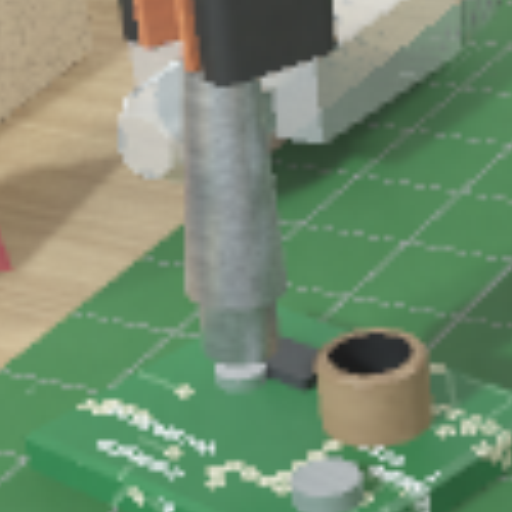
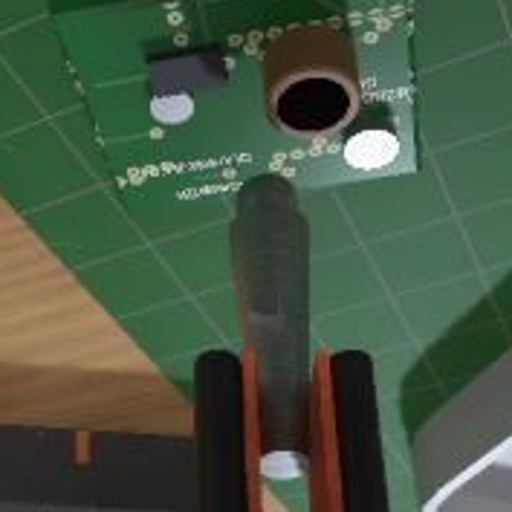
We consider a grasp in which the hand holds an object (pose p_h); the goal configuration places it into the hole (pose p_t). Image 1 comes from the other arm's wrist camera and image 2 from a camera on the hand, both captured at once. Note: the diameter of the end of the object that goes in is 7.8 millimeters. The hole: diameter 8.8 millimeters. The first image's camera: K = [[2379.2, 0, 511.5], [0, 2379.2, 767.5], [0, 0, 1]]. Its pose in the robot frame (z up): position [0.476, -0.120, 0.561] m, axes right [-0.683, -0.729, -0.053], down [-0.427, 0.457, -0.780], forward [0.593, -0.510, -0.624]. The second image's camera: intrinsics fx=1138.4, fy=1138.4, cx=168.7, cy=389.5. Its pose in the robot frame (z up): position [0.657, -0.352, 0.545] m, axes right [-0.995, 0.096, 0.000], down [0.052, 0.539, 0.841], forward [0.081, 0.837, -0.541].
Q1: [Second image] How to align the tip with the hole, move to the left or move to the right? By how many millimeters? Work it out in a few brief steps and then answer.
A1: Tip at (266, 195), hole at (313, 105)
Gap along the axis ≈ 3.2 mm
Pushed straight in, it lands at (265, 176)
Its miss has a component of 53.4 px to the left
Scale that way ≈ 8.08 px/mm
Offset = 53.4 / 8.08 = 6.6 mm
=> right, 6.6 mm

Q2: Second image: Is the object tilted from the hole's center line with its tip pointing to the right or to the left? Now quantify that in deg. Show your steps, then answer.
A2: Tip at (266, 195)
30 mm back along its center line: (278, 382)
If it were straight, that would be at (278, 392)
The difference has a component of 1.3 px to the right
At about 8.91 px/mm, that's 1.3 / 8.91 = 0.1 mm
Its back end leans asin(0.1 / 30) = 0° that way
=> 0 degrees

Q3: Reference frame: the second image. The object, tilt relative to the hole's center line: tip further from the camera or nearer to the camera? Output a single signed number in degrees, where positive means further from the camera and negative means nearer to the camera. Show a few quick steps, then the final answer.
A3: If it were straight, the object would be seen about 48° from end-on
It's seen about 44° from end-on
Its back end leans 48 - 44 = 4° nearer to the camera, so its tip points further from the camera
=> 4

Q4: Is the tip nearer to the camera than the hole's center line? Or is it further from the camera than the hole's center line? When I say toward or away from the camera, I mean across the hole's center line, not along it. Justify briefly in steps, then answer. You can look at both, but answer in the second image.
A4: The second image: tip at (266, 195), hole at (313, 105)
The first image: tip at (241, 349), hole at (371, 354)
Let g be the gap along the axis, d the offset away from the second image's camera, and s the offset to the right in the second image
s ≈ -6.6 mm
In the second image it looks 10.3 mm out along the axis: 0.69 g + 0.72 d + 0.02 s = 10.3
In the first image it looks 1.7 mm out along the axis: 0.88 g - 0.31 d - 0.36 s = 1.7
Solving: g = 3.2 mm, d = 11.4 mm
=> further
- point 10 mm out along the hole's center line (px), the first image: (362, 265)
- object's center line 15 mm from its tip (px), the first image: (230, 208)
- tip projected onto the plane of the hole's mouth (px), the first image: (245, 377)
